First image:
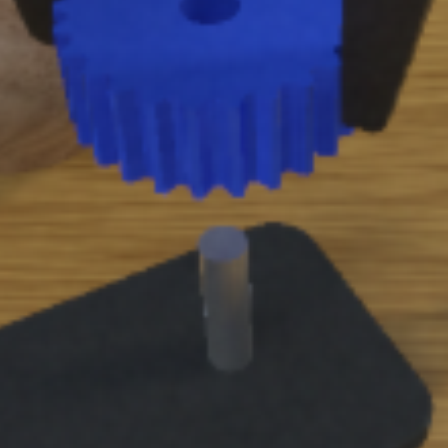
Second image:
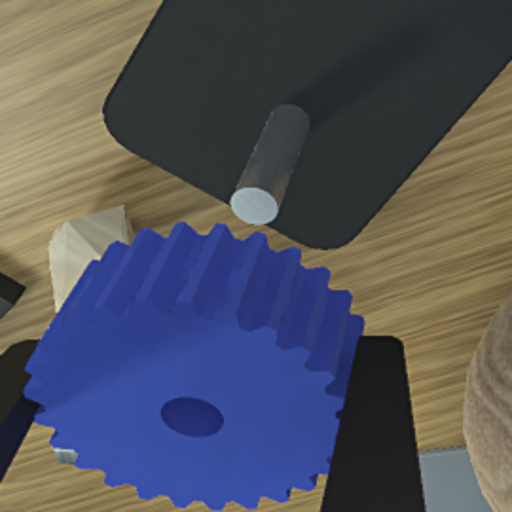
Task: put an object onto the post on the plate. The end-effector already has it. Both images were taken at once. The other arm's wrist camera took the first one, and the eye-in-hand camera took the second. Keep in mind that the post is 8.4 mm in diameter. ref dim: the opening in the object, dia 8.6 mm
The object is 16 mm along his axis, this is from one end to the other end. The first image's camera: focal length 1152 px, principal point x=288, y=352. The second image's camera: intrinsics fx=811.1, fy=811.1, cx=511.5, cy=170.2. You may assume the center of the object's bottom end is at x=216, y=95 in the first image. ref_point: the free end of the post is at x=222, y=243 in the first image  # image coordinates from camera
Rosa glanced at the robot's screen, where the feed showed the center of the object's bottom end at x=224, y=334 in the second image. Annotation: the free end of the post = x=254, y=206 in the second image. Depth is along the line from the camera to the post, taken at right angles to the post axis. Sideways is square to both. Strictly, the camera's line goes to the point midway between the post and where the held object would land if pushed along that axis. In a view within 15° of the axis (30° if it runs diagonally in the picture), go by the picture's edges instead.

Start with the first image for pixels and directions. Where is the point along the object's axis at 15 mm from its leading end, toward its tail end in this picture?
x=210, y=10
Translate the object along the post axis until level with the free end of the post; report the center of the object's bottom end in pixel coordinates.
x=224, y=223
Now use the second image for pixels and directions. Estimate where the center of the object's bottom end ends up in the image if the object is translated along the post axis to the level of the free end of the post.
x=266, y=224
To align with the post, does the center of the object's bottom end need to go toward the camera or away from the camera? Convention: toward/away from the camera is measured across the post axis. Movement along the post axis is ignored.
Toward
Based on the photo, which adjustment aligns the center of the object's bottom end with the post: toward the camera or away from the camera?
Toward
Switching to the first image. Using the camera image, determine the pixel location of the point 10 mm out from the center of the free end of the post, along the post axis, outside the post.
x=219, y=200
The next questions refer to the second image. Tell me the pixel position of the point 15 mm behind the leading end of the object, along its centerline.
x=194, y=412
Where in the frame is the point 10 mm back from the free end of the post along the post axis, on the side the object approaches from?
x=239, y=241
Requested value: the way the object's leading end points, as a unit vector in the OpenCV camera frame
[-0.01, -0.57, 0.82]
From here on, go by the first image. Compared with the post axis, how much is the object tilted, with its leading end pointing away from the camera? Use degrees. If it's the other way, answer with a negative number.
0
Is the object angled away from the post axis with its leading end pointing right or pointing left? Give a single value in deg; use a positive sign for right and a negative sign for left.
0
